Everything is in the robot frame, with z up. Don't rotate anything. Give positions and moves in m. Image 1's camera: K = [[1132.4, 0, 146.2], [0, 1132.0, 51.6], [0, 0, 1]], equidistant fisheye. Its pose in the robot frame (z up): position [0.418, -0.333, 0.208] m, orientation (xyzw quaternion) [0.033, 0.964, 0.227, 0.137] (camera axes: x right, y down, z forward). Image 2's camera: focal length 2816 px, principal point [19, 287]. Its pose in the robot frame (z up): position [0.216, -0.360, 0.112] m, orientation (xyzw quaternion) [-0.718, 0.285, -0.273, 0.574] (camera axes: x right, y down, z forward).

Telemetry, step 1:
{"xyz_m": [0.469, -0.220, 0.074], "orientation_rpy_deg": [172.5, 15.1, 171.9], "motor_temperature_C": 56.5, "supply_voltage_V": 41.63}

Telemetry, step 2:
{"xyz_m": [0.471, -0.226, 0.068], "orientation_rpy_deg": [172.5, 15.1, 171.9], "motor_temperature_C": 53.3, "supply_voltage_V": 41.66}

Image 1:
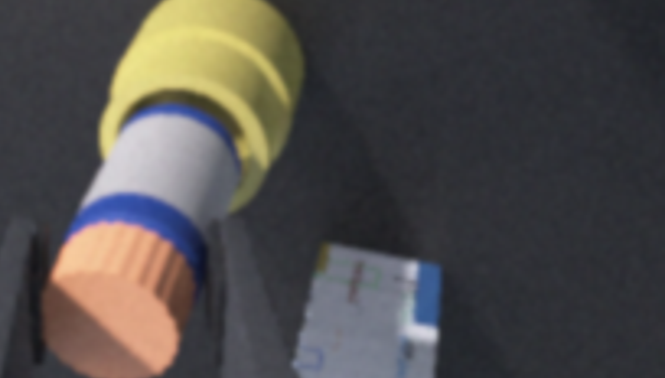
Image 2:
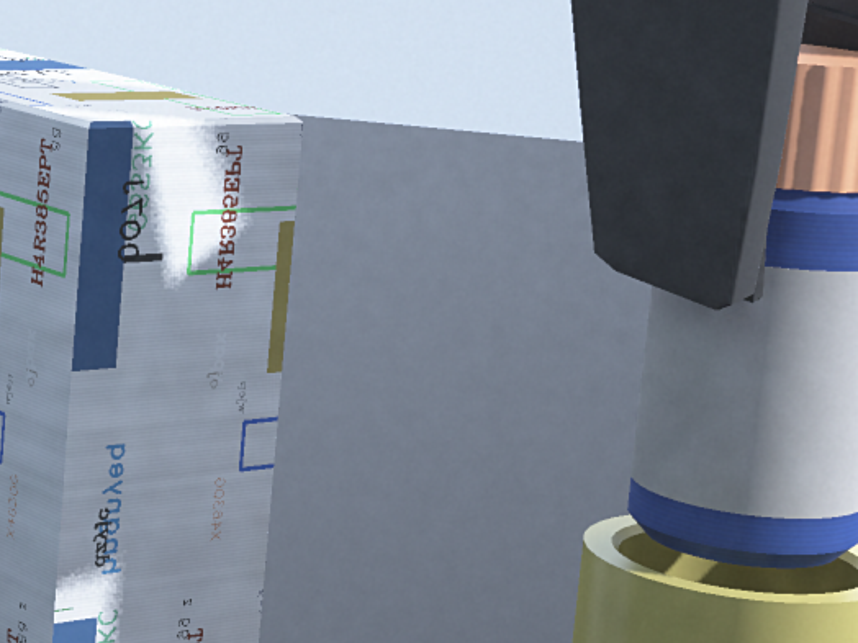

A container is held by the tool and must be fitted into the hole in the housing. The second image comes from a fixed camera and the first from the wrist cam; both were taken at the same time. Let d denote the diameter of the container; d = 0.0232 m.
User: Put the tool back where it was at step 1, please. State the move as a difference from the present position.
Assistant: [-0.002, 0.006, 0.006]
